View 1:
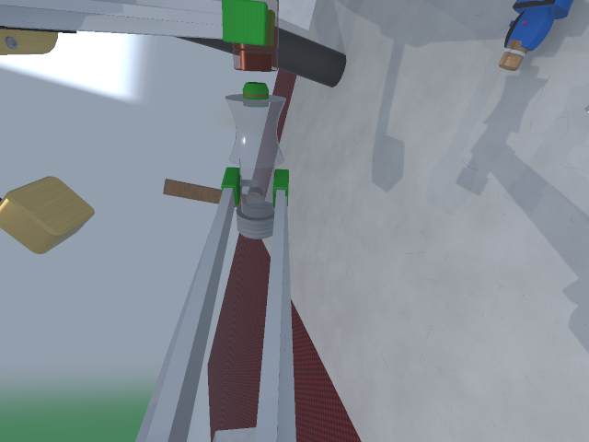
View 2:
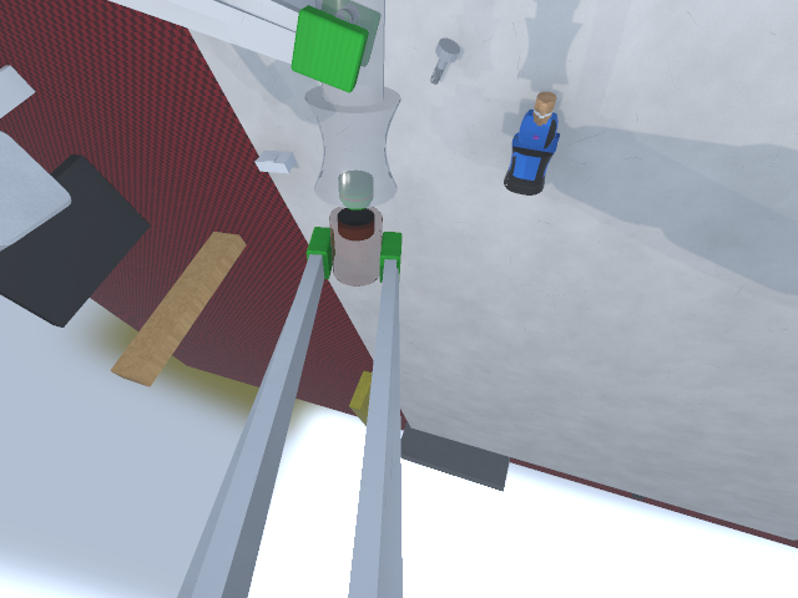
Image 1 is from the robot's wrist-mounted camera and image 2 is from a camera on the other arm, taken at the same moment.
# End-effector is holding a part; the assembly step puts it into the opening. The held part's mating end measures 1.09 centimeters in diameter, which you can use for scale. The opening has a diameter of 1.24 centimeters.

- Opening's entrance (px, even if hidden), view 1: (256, 69)
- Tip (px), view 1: (255, 83)
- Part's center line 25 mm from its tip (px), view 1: (256, 143)
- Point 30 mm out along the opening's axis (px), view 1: (257, 143)
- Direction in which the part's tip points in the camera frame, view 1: [0.04, -0.87, -0.49]
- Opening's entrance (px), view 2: (356, 215)
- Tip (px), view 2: (356, 203)
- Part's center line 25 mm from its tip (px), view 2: (354, 124)
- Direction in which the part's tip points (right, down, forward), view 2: [-0.04, 0.73, 0.68]
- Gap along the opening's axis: 4.9 mm
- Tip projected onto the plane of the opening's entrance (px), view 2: (356, 216)
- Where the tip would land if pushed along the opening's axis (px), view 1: (255, 69)

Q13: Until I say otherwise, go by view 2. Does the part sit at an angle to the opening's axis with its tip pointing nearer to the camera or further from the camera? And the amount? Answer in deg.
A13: 0°

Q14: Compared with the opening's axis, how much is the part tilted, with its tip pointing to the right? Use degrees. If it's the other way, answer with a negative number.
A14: 1

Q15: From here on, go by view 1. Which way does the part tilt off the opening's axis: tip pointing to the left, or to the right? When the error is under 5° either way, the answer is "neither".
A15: neither
